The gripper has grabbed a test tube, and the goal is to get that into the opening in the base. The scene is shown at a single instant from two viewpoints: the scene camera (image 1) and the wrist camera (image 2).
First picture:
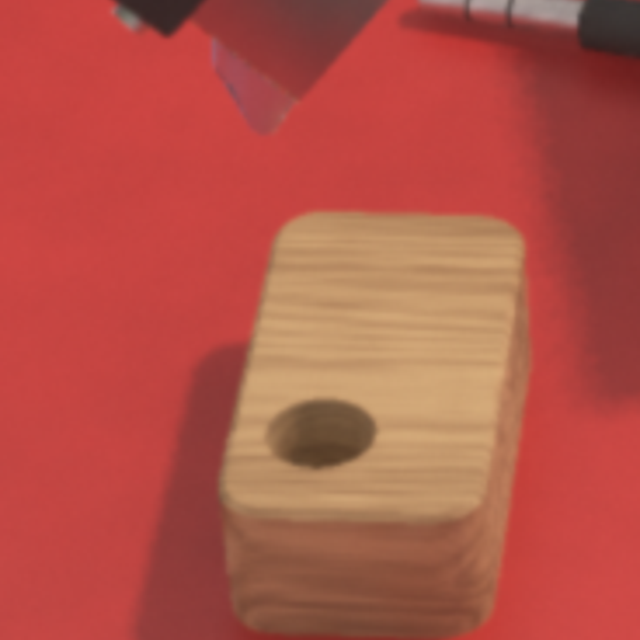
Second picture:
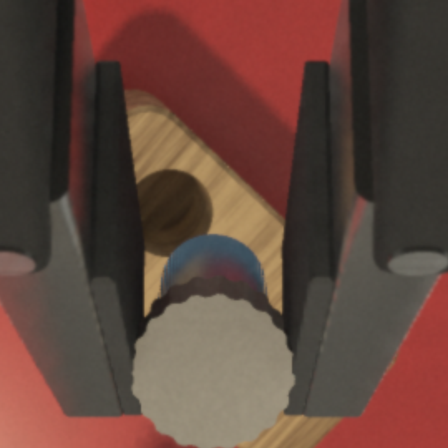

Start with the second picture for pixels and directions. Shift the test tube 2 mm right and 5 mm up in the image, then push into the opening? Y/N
No. That move goes the wrong way. Swing the test tube's back end 10° right, pivoting on its leading end. Shift the test tube 2 mm right and 5 mm down in the image. Then slide it straight in.
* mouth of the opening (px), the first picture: (320, 433)
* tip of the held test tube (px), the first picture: (263, 126)
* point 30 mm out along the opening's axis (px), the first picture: (304, 266)
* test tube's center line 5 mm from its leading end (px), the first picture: (263, 99)
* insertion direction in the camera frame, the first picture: [0.01, 0.71, 0.70]
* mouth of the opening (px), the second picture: (169, 213)
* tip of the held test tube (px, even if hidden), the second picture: (213, 263)
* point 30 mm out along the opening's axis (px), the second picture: (196, 253)
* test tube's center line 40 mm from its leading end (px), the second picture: (212, 350)
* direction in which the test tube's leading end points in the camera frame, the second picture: [0.00, -0.36, 0.93]
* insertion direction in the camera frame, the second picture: [-0.18, -0.37, 0.91]
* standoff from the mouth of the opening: 57 mm
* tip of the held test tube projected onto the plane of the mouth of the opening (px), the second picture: (157, 183)
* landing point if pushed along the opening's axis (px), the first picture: (298, 455)
